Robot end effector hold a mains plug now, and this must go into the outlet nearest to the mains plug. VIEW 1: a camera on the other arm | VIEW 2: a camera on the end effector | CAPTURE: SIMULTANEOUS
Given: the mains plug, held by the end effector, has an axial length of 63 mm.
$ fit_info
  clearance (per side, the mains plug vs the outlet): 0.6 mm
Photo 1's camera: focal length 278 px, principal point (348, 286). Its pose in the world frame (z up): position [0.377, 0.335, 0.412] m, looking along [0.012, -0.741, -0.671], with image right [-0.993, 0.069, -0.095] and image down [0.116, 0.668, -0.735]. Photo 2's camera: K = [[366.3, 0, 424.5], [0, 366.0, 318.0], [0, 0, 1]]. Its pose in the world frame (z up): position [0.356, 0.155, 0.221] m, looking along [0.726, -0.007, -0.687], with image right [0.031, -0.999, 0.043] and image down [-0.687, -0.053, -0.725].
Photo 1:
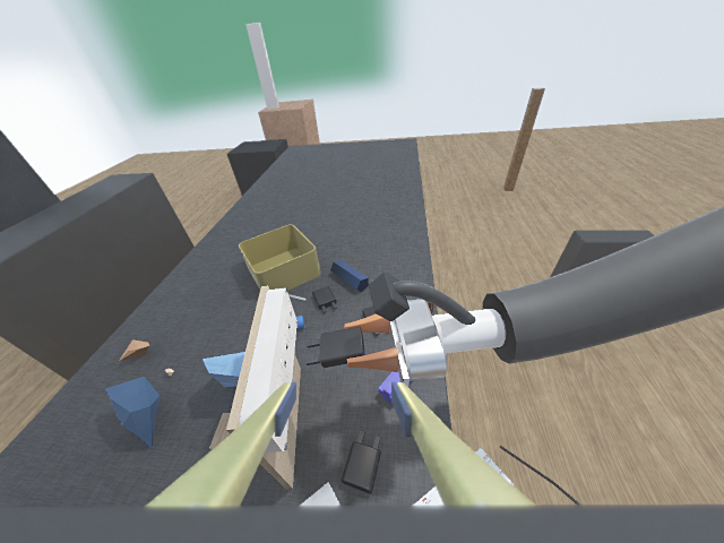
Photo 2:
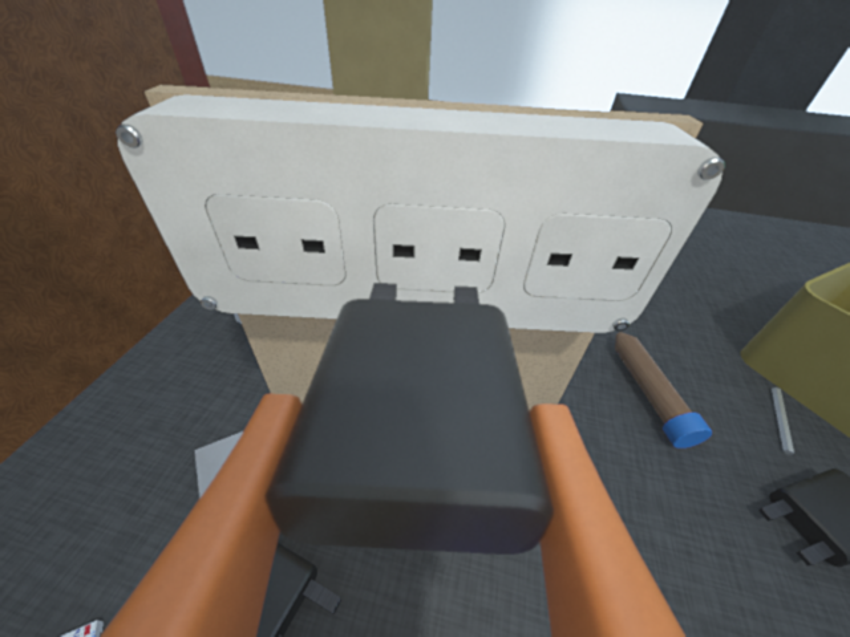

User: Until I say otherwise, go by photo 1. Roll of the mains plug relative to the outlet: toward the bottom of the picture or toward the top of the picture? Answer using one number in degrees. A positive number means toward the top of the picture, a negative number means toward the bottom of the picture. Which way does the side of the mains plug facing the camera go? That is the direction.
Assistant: -1
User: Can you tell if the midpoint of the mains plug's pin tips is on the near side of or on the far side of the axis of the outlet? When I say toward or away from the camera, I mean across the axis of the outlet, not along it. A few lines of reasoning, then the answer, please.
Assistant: Photo 1: tip at (306, 353), outlet at (286, 355)
Photo 2: tip at (425, 289), outlet at (436, 253)
Let g be the gap along the axis, d the offset away from photo 1's camera, and s the offset downward in photo 1
s ≈ 0.6 mm
In photo 1 it looks 22.1 mm out along the axis: 0.97 g + 0.25 d = 22.1
In photo 2 it looks 10.1 mm out along the axis: 0.55 g + 0.71 d + 0.45 s = 10.1
Solving: g = 24.0 mm, d = -4.8 mm
=> near side
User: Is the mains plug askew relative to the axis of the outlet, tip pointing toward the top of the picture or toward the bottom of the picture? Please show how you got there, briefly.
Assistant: Tip at (306, 353)
50 mm back along its center line: (350, 344)
If it were straight, that would be at (351, 348)
The difference has a component of 3.3 px toward the top of the picture
At about 0.94 px/mm, that's 3.3 / 0.94 = 3.5 mm
Its rear end leans asin(3.5 / 50) = 4° that way, so its tip points toward the bottom of the picture
=> down
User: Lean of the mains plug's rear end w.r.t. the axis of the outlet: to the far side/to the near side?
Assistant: near side
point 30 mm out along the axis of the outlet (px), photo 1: (312, 352)
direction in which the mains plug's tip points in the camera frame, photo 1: [-0.97, 0.21, 0.12]
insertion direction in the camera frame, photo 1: [-0.99, 0.12, 0.01]
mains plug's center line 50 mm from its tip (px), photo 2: (413, 444)
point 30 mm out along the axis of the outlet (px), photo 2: (435, 314)
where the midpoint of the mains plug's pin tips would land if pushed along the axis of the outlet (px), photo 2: (427, 243)
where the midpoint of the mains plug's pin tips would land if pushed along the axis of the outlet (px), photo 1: (285, 355)
